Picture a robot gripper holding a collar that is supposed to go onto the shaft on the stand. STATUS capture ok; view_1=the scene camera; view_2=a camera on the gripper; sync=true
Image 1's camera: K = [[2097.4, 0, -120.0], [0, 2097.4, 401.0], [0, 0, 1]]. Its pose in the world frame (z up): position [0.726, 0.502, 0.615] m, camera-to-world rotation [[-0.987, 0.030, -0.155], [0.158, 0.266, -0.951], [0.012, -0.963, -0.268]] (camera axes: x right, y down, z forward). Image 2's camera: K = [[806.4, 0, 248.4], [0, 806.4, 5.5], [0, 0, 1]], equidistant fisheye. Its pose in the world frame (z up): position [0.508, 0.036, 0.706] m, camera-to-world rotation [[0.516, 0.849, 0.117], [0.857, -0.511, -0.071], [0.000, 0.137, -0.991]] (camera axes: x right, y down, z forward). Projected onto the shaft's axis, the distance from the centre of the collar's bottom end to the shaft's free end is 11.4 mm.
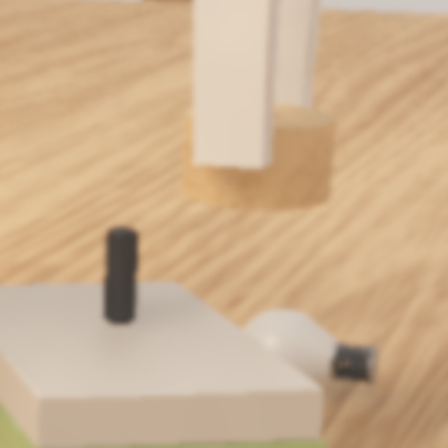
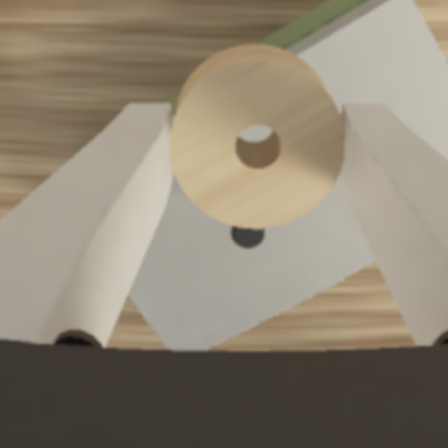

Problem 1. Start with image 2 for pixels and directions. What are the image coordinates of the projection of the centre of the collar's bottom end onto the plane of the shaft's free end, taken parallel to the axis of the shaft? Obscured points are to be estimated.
(253, 108)
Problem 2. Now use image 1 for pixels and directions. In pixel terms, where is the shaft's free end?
(123, 228)
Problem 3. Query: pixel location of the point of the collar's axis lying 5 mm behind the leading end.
(256, 175)
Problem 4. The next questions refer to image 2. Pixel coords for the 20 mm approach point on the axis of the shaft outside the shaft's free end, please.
(247, 269)
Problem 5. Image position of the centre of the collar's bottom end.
(254, 121)
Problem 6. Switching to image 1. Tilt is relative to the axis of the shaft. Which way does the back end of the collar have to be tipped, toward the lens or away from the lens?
Away from the lens
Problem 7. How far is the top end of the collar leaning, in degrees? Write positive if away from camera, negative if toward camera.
-2°
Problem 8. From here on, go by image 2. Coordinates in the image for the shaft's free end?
(247, 235)
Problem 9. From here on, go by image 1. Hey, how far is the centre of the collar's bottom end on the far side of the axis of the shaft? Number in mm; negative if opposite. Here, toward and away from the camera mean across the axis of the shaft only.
-9.2
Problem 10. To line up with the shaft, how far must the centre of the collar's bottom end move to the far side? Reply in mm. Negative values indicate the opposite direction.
9.2
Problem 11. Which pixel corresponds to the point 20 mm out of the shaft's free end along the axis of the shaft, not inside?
(126, 150)
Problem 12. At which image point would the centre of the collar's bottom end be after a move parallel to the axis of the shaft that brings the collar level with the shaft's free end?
(252, 240)
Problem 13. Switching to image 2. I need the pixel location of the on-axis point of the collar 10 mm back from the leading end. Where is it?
(256, 133)
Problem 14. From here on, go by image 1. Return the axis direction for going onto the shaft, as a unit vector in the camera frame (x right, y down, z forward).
[-0.01, 0.96, 0.27]
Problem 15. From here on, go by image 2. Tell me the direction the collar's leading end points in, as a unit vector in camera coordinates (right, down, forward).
[-0.03, -0.12, 0.99]
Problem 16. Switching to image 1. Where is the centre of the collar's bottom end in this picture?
(255, 195)
